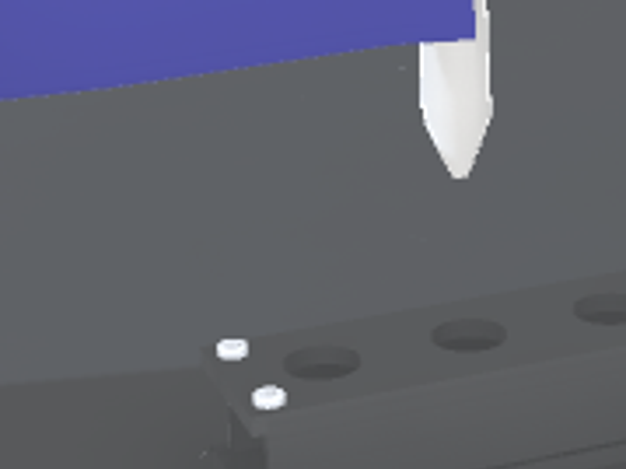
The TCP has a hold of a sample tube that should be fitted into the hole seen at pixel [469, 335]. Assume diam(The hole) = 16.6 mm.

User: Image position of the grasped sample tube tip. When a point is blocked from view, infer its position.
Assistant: (459, 175)

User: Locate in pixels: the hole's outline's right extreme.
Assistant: (508, 333)

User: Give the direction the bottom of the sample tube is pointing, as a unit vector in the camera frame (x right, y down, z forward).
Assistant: [0.00, 0.87, 0.49]

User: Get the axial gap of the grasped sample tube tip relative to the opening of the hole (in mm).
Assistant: 41.4 mm

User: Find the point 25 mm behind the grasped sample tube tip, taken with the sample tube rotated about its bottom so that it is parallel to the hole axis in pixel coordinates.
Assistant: (454, 49)

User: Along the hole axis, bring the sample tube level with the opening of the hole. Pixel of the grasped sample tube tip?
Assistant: (467, 368)

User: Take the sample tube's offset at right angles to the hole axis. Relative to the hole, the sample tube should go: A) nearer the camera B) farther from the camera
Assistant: B

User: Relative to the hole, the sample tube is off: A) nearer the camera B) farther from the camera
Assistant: A

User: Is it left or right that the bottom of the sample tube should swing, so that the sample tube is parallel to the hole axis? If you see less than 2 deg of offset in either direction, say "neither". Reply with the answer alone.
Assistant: neither
